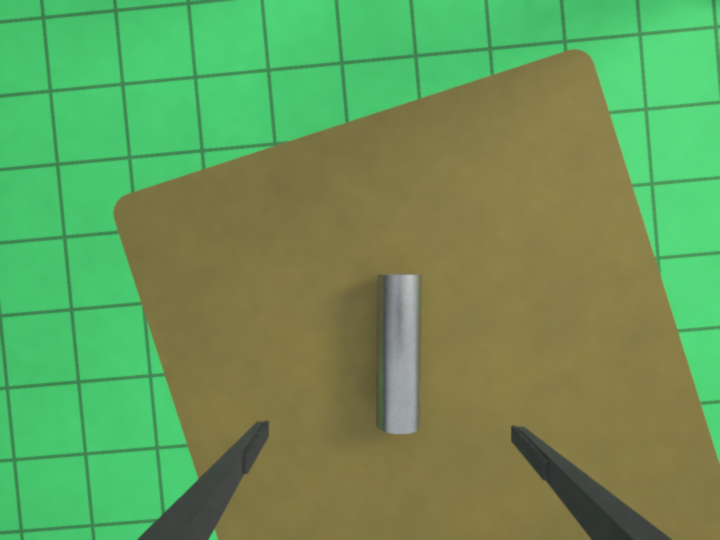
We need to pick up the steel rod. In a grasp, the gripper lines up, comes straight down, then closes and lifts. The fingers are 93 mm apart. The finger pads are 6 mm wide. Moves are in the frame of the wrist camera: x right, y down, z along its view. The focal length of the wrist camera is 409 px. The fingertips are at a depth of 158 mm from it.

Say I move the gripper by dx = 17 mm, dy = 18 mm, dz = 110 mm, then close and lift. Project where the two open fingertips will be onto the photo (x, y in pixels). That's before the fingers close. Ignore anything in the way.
[332, 390] and [474, 393]

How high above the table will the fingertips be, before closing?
24 mm

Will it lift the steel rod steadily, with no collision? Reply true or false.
false
